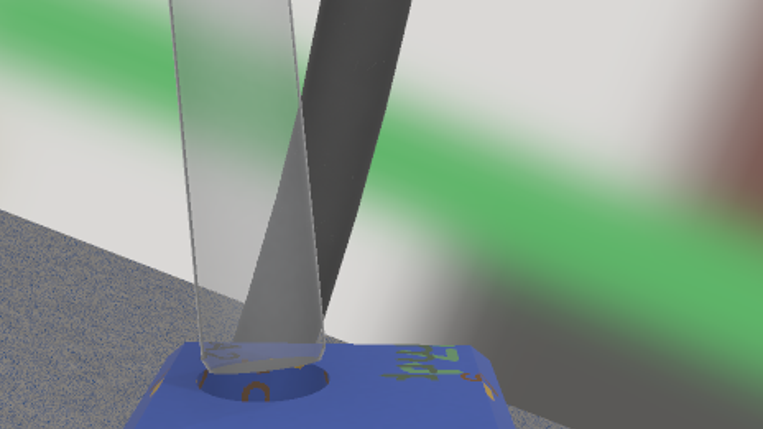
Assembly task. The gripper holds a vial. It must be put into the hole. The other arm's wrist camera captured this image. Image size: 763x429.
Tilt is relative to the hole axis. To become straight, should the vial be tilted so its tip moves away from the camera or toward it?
It should be tilted so its tip moves away from the camera.
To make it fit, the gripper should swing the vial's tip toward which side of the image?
Left
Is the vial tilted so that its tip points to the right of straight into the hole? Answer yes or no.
yes
